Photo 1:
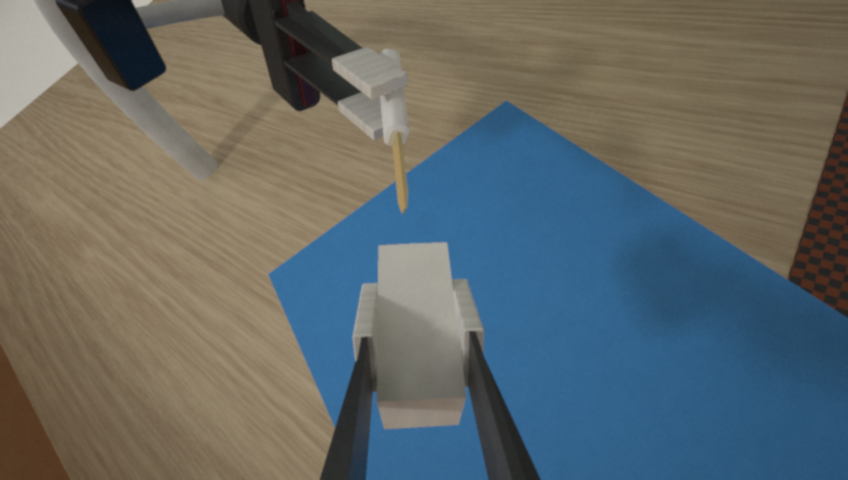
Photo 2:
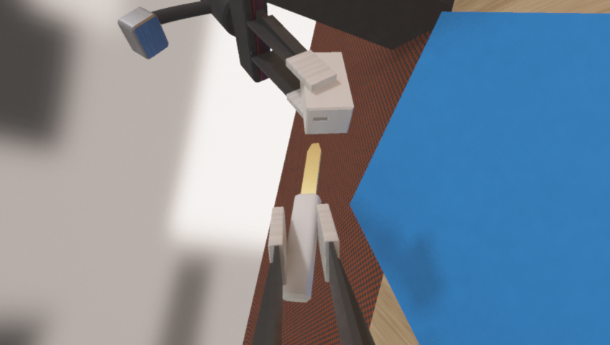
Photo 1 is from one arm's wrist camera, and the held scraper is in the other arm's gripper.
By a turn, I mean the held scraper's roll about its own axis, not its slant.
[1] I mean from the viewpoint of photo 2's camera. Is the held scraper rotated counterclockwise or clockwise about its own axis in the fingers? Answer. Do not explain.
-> counterclockwise

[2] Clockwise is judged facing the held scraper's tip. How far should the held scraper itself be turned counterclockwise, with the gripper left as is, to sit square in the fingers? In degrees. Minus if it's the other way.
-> 15
